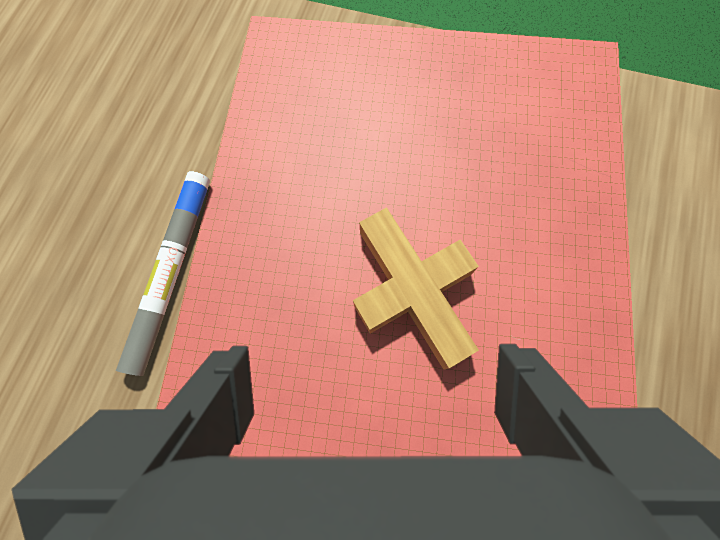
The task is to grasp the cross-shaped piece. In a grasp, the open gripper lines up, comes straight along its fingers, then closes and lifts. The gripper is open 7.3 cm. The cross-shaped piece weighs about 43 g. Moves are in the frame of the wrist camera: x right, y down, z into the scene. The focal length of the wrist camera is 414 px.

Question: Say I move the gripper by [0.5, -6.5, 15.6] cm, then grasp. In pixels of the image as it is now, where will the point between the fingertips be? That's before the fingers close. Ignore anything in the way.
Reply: [373, 223]

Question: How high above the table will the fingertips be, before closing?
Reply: 1.2 cm

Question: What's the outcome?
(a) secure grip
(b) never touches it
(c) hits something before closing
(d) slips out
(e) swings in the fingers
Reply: a

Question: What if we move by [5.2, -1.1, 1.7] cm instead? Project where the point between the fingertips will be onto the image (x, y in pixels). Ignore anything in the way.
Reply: [524, 334]

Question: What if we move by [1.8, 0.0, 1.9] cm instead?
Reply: [422, 365]

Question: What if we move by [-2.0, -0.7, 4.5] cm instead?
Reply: [320, 332]

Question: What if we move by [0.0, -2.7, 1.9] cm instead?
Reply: [371, 287]
